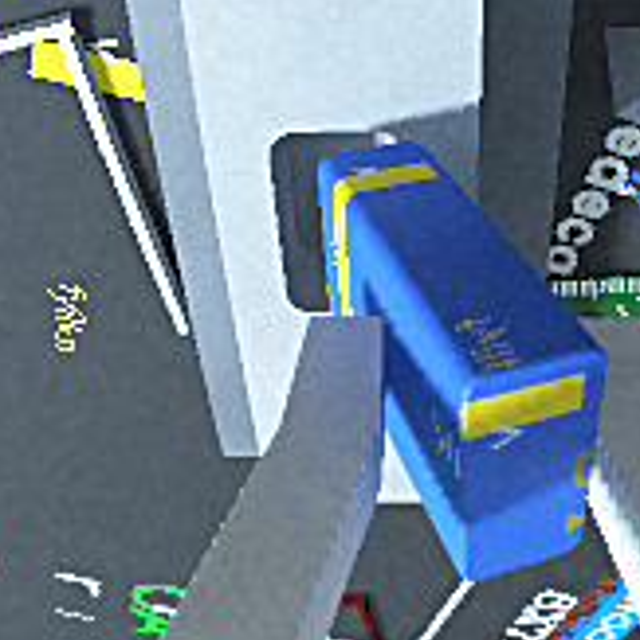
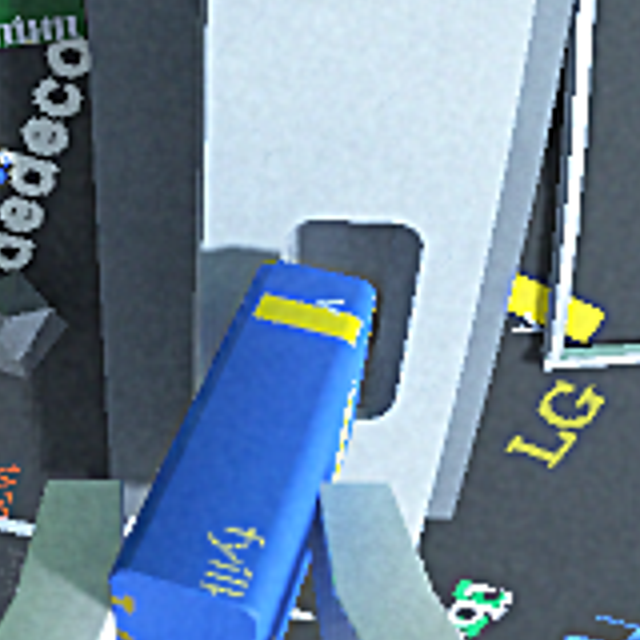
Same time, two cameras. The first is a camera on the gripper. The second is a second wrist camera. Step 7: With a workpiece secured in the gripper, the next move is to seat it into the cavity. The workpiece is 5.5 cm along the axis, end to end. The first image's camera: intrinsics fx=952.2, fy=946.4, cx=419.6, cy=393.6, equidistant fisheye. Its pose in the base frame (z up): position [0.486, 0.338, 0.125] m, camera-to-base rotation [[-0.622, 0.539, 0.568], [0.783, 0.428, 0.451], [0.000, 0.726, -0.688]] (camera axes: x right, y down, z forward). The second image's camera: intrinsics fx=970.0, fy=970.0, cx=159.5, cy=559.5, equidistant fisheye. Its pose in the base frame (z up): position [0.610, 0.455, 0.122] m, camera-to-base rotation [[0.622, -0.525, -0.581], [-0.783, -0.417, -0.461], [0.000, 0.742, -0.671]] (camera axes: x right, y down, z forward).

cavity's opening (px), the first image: (340, 228)
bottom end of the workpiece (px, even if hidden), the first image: (375, 240)
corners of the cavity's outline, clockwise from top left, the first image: (265, 133), (402, 130), (406, 312), (288, 313)
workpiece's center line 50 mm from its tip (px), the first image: (512, 448)
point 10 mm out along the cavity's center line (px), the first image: (336, 267)
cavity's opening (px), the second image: (343, 327)
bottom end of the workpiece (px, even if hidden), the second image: (308, 355)
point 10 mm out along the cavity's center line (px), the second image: (353, 366)
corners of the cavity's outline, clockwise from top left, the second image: (285, 219), (427, 224), (391, 420), (268, 419)
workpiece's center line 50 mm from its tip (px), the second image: (196, 635)
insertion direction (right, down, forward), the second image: [0.00, -0.74, 0.67]
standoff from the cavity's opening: 5.3 mm
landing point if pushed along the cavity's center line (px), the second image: (304, 334)
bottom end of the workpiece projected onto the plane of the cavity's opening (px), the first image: (376, 220)
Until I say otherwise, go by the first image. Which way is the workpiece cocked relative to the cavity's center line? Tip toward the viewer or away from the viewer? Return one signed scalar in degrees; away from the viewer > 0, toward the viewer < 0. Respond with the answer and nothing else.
9
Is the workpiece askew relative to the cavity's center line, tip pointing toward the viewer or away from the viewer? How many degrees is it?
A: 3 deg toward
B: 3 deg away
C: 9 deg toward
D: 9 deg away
D
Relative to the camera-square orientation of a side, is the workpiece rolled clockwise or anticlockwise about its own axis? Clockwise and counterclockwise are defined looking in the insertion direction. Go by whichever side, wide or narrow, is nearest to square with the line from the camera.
clockwise
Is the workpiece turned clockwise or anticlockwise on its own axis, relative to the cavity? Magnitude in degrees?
0 deg
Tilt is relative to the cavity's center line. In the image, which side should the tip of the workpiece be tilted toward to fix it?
Right
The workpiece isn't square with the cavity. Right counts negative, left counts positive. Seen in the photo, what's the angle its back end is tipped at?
-19°
